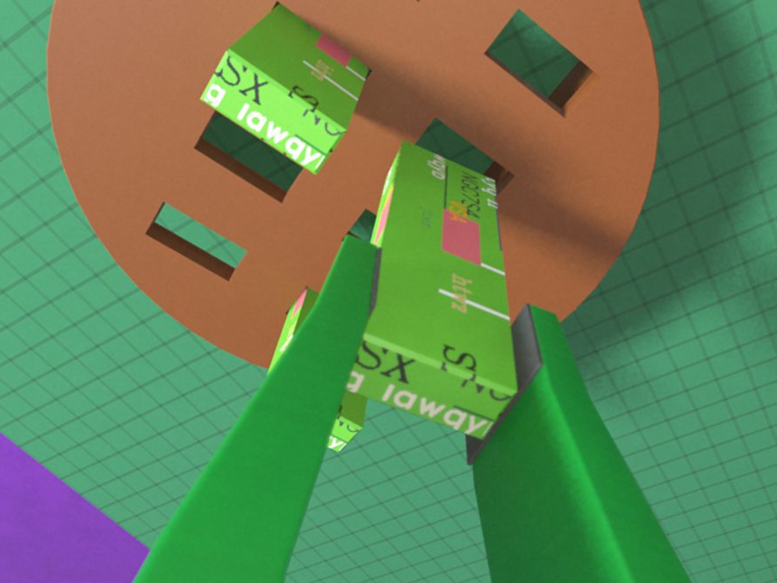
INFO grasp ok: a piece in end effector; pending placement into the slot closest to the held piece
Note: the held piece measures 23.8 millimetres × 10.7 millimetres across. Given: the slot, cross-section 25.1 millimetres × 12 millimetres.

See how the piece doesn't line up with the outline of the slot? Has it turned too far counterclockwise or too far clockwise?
counterclockwise

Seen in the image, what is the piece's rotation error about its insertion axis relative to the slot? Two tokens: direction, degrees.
anticlockwise 12

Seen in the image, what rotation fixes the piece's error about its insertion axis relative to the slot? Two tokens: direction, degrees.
clockwise 12

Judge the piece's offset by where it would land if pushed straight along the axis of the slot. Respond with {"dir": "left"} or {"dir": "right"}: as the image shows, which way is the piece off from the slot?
{"dir": "left"}

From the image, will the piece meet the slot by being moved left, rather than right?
No
